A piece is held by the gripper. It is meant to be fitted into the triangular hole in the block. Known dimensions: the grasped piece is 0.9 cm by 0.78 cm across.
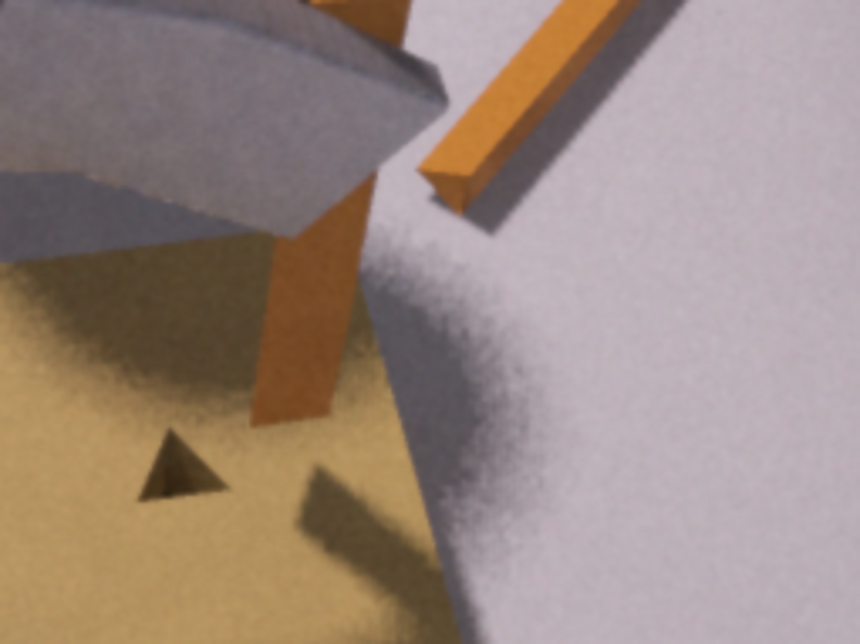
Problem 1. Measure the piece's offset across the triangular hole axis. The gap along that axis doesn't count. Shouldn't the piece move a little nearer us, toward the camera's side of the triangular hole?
Yes

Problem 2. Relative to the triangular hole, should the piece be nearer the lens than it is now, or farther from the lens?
Nearer

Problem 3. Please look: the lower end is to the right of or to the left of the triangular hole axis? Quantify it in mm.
11 mm right

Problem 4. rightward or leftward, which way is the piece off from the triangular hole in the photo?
rightward

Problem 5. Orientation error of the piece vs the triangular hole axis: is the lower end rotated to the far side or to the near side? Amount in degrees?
1 degree to the far side

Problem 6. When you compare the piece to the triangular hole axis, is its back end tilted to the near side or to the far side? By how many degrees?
1 degree to the near side

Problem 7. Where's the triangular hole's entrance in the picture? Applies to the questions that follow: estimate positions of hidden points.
(179, 472)

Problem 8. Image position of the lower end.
(284, 402)

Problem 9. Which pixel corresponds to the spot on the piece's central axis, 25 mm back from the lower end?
(306, 268)

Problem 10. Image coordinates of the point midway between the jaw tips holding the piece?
(342, 99)

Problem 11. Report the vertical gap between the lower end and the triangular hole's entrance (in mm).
12

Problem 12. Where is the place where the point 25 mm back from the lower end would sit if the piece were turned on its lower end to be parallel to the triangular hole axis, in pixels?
(304, 266)

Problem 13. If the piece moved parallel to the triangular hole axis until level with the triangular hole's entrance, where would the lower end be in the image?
(275, 460)
